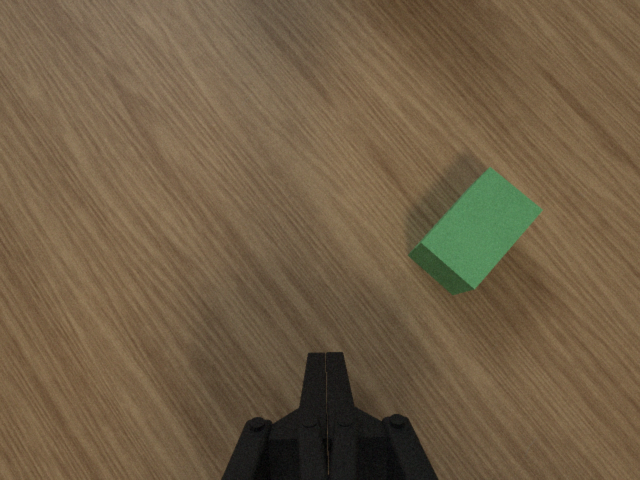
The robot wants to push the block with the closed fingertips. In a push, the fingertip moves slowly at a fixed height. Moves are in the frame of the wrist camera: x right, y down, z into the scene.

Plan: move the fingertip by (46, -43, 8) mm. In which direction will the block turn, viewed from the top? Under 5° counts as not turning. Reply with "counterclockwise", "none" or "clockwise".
none
